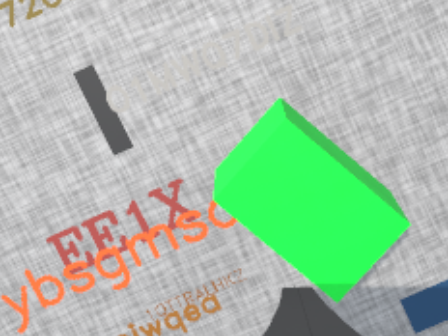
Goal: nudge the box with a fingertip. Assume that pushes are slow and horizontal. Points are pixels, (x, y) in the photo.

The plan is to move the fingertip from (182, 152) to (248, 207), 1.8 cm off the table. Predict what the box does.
It slides, and turns counterclockwise by about 25° (seen from above).
